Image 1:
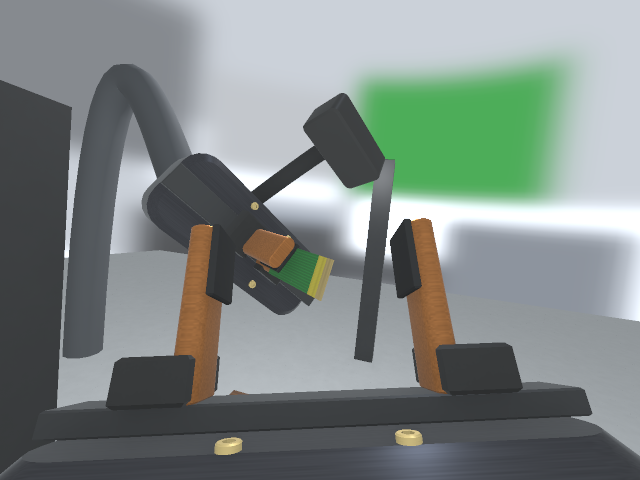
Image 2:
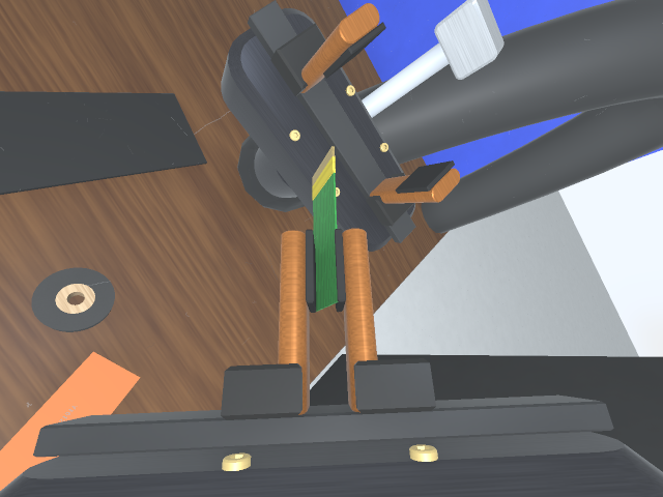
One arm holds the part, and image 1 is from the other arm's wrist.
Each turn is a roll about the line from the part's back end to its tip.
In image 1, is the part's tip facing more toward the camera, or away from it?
toward
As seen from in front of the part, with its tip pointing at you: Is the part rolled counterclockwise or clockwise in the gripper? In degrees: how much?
23 degrees counterclockwise
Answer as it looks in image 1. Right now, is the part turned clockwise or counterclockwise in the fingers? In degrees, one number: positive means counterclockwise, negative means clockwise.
23
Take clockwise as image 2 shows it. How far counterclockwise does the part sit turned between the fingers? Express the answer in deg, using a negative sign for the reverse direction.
-23
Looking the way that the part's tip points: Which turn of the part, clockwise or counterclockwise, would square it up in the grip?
counterclockwise
